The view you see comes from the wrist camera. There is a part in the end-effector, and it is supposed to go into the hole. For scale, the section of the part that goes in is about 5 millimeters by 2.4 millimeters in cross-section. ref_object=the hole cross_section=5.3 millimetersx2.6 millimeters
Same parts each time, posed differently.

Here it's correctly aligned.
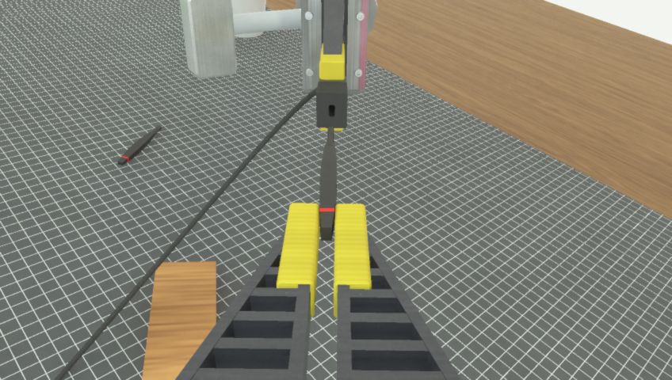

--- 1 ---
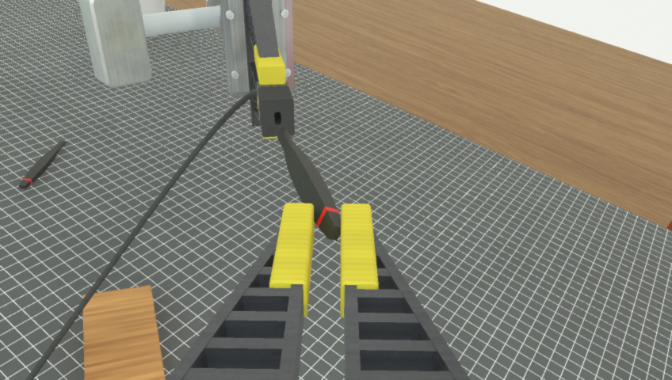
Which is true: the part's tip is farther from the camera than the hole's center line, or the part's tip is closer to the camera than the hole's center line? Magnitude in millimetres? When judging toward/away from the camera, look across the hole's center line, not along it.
Farther, 1 mm
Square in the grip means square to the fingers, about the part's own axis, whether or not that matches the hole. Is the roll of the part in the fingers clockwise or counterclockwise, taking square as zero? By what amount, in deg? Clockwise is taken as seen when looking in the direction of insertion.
Clockwise, 24.8 degrees
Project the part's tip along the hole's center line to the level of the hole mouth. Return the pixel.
(278, 121)
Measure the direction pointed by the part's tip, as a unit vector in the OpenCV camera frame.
[-0.29, -0.47, 0.83]

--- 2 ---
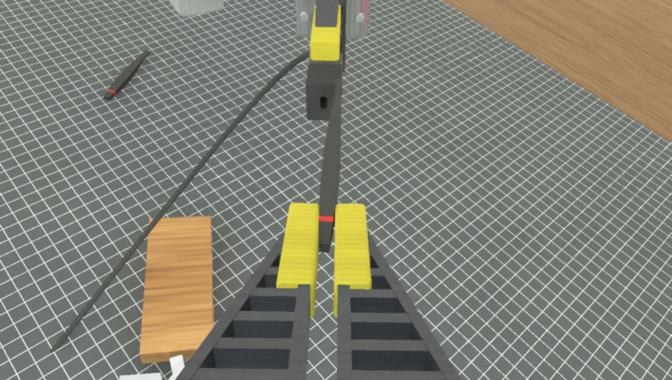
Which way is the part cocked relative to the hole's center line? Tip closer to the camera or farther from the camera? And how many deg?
Closer, 7.9 degrees
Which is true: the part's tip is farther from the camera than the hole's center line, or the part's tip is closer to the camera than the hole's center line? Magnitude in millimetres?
Closer, 10 mm
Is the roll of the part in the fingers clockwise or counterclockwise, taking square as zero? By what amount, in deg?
Counterclockwise, 0.3 degrees
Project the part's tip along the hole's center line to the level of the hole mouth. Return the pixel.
(339, 79)
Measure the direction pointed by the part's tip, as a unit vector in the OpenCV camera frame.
[0.06, -0.76, 0.64]
